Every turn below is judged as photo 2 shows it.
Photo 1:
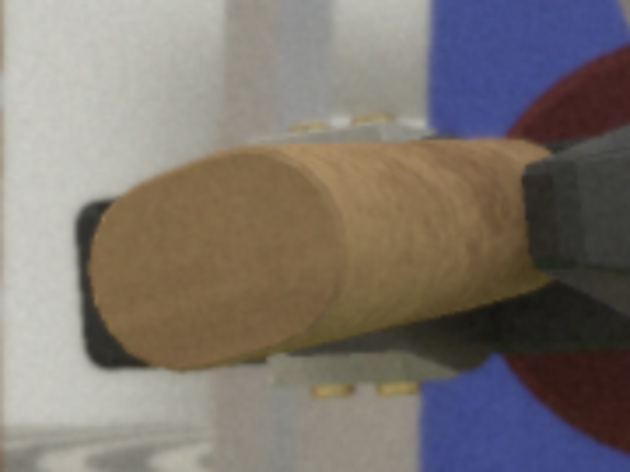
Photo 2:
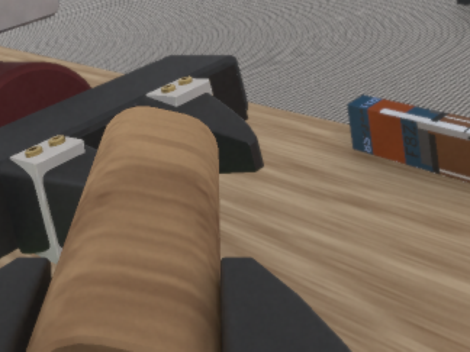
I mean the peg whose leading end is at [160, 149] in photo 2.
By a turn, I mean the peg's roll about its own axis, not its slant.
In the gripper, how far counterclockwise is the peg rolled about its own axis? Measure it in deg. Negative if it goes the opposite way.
-13

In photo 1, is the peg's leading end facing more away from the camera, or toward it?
Toward
